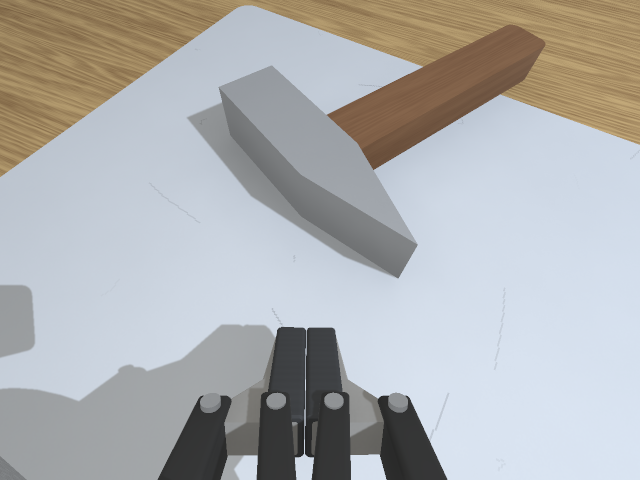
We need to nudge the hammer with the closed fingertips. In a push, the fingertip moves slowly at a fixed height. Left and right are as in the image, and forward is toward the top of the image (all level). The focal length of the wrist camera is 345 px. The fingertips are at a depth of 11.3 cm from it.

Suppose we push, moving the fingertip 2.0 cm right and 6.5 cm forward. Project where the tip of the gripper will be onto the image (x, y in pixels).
(355, 188)

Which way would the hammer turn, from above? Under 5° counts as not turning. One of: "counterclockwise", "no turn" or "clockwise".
counterclockwise

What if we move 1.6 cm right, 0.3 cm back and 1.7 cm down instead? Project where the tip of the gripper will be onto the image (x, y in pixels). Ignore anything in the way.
(349, 363)

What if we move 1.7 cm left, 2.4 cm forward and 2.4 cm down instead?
(266, 299)
